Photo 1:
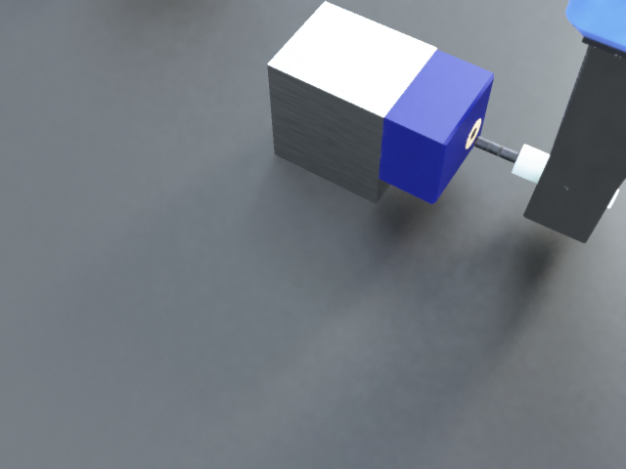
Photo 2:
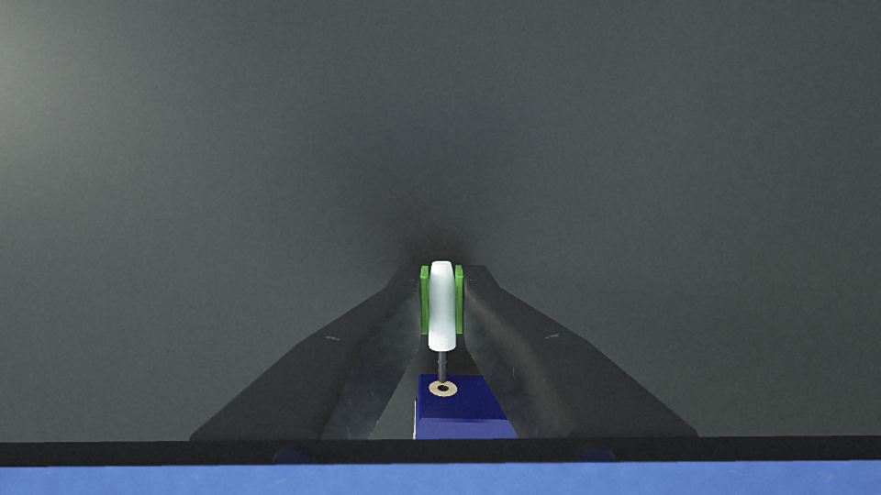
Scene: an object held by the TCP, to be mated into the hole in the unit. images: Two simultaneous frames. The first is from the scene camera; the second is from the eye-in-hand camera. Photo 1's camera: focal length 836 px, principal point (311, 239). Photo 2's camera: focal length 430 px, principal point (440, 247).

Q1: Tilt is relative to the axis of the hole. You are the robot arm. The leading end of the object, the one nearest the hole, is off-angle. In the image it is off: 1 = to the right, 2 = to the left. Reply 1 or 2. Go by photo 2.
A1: 1
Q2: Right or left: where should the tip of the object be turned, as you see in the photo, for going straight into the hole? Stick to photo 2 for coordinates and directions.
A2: left
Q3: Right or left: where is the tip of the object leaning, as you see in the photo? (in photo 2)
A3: right
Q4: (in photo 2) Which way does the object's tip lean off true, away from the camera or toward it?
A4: Toward
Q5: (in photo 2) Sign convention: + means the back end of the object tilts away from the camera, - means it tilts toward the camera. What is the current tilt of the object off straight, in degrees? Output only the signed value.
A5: +3
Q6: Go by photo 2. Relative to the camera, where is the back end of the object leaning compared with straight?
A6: Away from the camera
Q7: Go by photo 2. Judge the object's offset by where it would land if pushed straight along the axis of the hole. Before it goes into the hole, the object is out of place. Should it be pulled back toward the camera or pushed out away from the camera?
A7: Pulled back
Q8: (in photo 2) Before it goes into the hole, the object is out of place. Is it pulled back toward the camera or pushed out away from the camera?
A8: Pushed out
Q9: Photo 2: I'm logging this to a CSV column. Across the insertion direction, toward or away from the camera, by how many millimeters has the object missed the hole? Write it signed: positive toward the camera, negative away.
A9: -2.6
